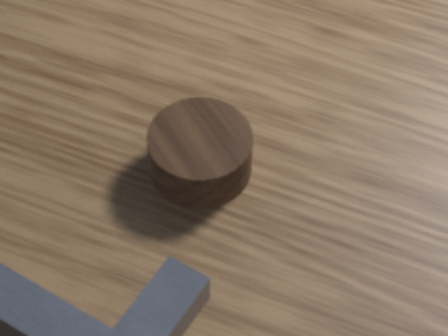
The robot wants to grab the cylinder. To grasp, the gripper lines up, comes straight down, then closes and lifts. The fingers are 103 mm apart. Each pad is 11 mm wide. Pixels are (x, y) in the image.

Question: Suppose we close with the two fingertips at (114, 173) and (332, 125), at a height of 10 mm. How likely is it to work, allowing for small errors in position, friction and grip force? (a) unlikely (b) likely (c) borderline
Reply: b
